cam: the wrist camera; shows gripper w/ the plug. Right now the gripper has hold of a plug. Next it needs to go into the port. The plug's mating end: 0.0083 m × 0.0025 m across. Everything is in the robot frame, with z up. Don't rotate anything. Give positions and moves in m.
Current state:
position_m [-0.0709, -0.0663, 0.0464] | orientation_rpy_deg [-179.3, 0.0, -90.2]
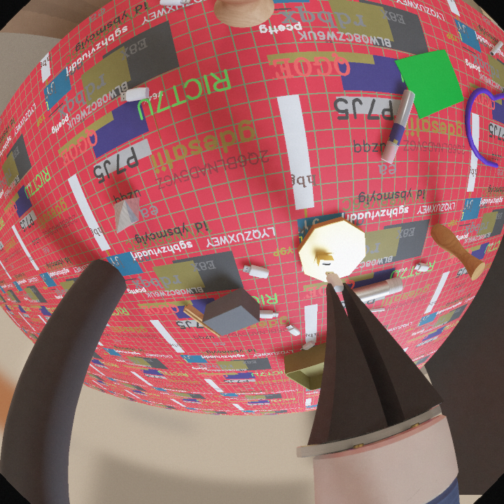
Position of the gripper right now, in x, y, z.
[-0.0709, -0.0663, 0.0464]
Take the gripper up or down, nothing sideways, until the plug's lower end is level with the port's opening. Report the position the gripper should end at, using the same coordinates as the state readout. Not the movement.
[-0.0709, -0.0663, 0.0350]
